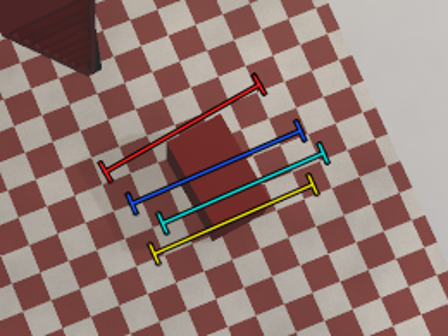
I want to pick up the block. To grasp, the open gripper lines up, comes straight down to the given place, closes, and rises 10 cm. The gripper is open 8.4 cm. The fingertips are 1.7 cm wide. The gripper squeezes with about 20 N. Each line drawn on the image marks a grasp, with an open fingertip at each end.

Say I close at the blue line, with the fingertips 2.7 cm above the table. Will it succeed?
No.
